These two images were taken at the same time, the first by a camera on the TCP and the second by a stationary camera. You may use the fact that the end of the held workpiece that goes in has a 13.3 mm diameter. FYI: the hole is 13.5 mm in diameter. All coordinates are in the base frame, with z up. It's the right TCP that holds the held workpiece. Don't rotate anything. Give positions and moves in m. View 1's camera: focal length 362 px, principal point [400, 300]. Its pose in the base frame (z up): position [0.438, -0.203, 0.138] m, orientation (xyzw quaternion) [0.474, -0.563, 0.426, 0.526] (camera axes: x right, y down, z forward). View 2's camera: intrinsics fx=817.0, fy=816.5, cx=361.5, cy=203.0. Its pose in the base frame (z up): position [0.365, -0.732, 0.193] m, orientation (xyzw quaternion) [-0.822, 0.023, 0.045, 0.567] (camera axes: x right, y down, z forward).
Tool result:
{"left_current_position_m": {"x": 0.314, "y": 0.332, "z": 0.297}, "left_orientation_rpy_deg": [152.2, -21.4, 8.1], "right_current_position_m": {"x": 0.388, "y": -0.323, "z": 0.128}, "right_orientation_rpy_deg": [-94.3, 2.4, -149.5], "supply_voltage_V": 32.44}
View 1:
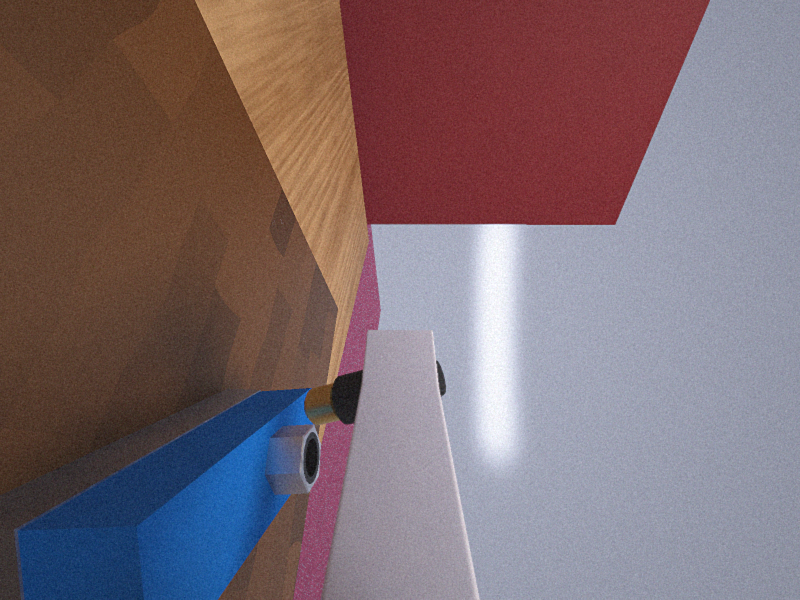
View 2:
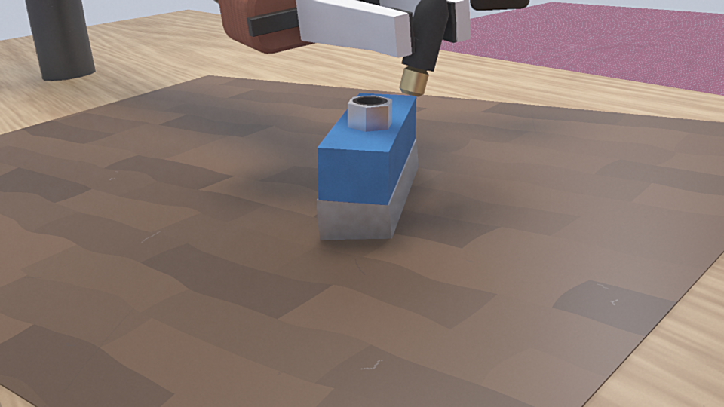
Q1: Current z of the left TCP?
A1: 0.297 m
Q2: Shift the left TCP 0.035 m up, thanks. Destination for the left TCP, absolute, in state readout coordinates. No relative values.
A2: {"x": 0.314, "y": 0.332, "z": 0.332}
